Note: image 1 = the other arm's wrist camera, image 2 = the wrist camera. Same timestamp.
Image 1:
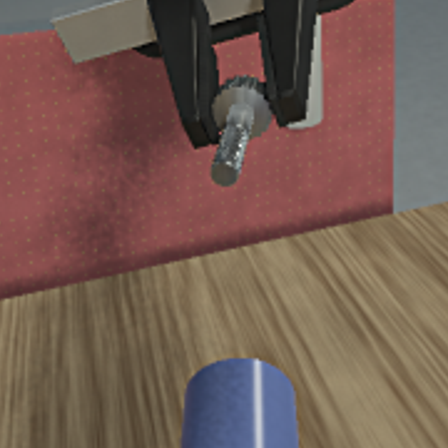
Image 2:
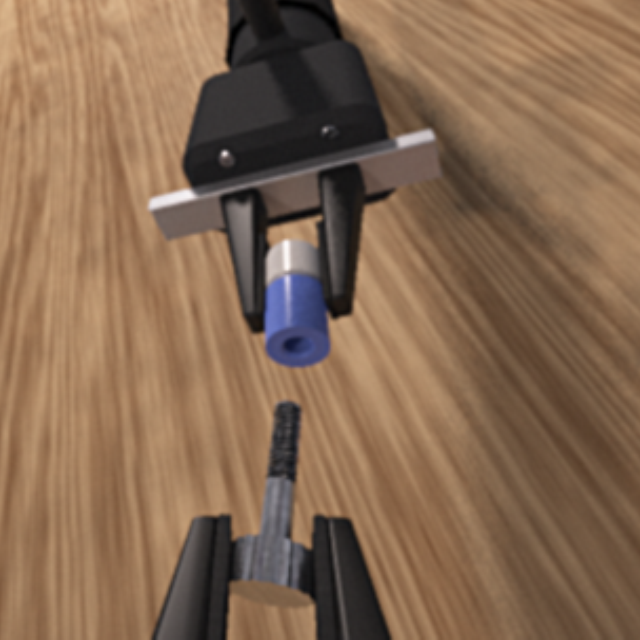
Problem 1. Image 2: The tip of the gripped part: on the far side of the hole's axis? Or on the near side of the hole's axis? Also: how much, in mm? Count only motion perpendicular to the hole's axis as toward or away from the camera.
Near side, 18.2 mm
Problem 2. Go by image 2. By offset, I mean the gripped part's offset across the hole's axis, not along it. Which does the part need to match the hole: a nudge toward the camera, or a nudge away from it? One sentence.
It needs a nudge away from the camera.
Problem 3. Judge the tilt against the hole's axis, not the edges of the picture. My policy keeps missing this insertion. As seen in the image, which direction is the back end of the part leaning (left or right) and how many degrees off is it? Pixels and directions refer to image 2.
Left, 8 degrees
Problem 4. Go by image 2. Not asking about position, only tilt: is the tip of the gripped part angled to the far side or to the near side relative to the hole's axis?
Near side
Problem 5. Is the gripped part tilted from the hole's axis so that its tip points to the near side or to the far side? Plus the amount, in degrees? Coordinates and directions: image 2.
Near side, 5°
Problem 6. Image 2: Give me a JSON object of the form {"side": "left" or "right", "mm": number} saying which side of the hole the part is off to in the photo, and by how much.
{"side": "left", "mm": 2.2}
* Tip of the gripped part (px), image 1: [224, 174]
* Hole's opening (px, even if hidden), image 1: [239, 397]
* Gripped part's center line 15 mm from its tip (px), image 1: [238, 126]
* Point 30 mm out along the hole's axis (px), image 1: [239, 235]
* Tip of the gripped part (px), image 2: [288, 407]
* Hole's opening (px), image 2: [297, 347]
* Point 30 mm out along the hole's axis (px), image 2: [304, 498]
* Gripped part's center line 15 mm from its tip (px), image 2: [278, 511]
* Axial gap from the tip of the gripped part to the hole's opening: 23.9 mm
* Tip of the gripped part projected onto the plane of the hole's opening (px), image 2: [286, 294]
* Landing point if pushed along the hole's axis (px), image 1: [219, 297]
